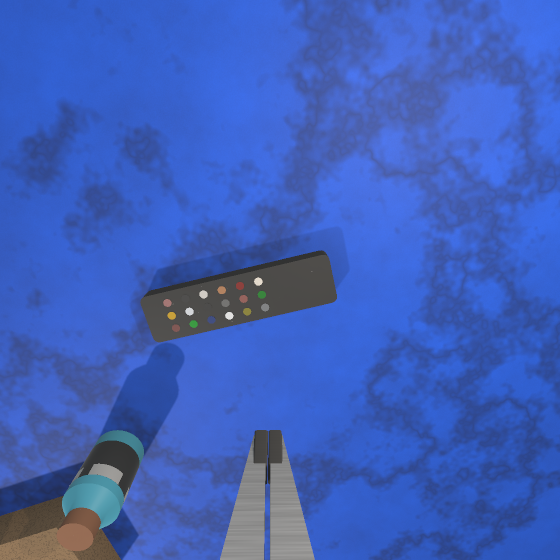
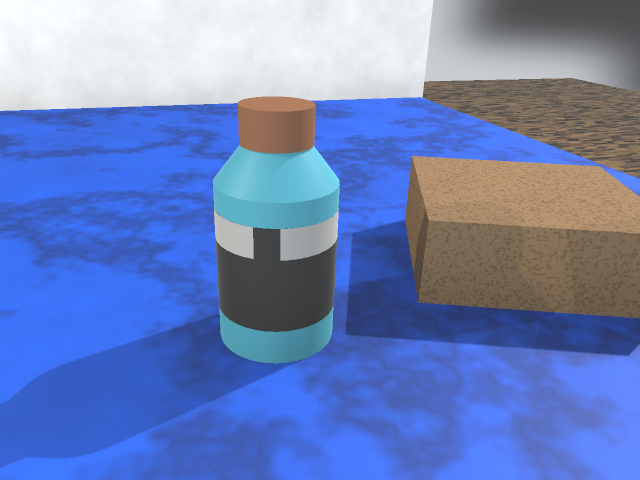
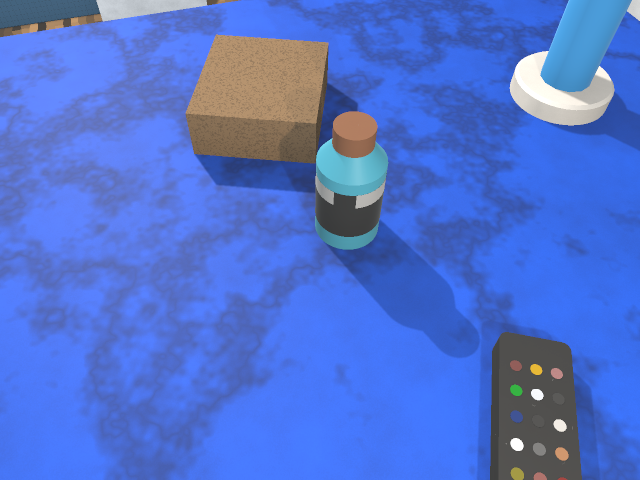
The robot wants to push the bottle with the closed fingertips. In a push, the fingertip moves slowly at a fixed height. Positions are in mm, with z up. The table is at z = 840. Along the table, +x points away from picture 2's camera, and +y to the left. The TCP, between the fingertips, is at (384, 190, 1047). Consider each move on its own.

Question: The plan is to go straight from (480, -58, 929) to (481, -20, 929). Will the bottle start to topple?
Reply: Yes

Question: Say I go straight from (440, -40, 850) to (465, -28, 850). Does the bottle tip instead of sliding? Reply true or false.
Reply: false

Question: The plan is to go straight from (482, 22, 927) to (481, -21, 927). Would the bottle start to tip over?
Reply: Yes
